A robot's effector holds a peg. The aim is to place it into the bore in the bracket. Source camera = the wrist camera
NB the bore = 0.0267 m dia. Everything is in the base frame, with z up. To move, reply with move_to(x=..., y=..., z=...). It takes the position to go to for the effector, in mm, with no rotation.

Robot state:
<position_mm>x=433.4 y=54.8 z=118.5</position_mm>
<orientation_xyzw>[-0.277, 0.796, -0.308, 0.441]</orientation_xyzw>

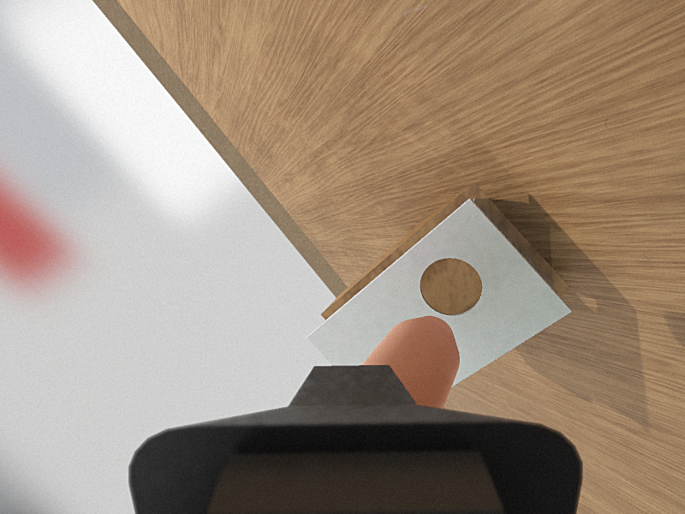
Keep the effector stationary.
move_to(x=433.4, y=54.8, z=118.5)
